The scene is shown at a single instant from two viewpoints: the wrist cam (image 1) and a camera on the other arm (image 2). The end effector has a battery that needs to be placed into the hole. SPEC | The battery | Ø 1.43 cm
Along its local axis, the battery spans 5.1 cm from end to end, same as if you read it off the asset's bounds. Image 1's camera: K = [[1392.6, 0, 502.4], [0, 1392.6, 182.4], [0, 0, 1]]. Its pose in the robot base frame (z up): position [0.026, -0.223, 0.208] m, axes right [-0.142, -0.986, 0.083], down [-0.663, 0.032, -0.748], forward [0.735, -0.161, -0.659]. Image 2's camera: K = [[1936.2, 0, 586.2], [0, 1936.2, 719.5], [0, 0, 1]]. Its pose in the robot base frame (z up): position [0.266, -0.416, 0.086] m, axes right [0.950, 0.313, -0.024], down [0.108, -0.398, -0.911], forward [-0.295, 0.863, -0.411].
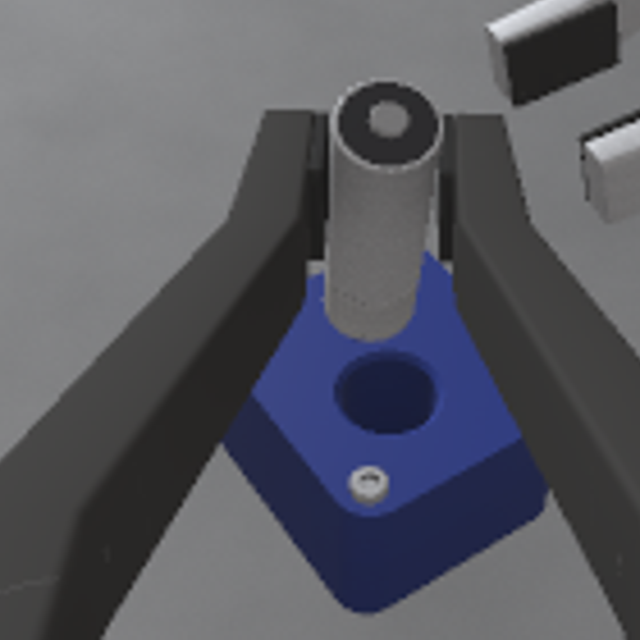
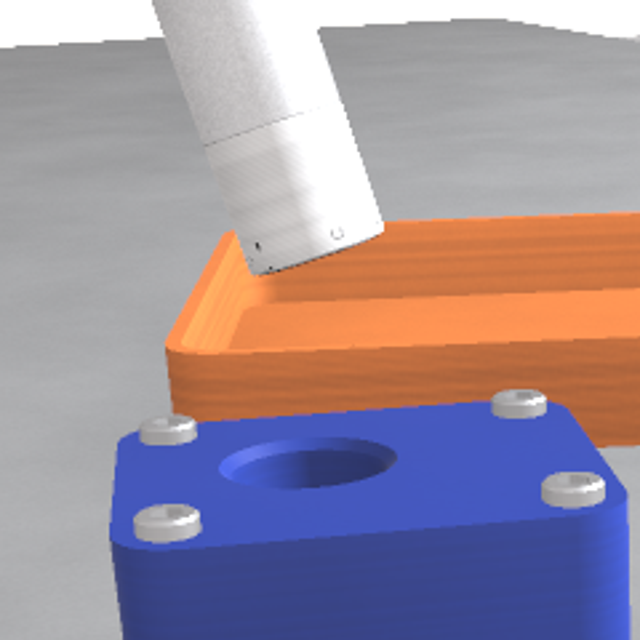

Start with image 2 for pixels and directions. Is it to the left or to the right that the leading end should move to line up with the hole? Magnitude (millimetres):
Left, 3 mm

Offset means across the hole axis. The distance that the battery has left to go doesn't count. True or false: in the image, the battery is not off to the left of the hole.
True

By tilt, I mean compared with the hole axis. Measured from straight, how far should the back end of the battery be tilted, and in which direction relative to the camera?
7°, toward the camera

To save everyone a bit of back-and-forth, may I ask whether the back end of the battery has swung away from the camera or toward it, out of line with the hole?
Away

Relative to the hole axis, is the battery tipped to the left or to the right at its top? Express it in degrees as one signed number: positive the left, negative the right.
15

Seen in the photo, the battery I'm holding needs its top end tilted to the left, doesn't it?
No
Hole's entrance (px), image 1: (389, 392)
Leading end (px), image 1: (369, 301)
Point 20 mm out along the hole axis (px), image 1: (393, 309)
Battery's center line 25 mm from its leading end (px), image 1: (377, 221)
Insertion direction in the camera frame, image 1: [-0.08, 0.75, 0.66]
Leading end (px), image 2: (318, 254)
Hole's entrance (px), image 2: (308, 461)
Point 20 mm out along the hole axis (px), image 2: (291, 268)
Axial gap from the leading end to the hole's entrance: 21 mm
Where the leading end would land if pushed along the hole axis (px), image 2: (334, 452)
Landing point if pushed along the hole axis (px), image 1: (366, 387)

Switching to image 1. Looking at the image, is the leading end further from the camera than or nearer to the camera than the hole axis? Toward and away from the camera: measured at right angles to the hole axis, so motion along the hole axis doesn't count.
Further

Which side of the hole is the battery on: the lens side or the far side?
the far side
